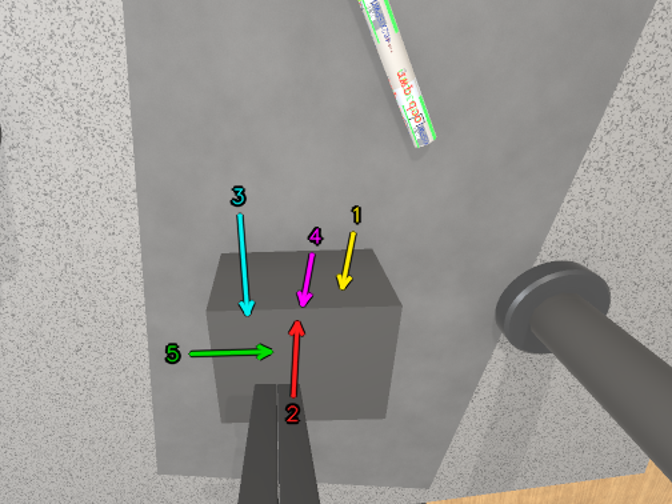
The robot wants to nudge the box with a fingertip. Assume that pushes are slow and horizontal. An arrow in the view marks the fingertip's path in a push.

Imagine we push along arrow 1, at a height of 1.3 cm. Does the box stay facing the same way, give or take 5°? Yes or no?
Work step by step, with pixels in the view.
The push goes from (353, 233) to (342, 287).
In the view, it goes mostly down.
The center of mass is at (299, 332). Projected to the push's height, it's at (297, 311).
The push's line passes right of the center of mass.
Pushing down, right of the center of mass, turns it clockwise.
Answer: No
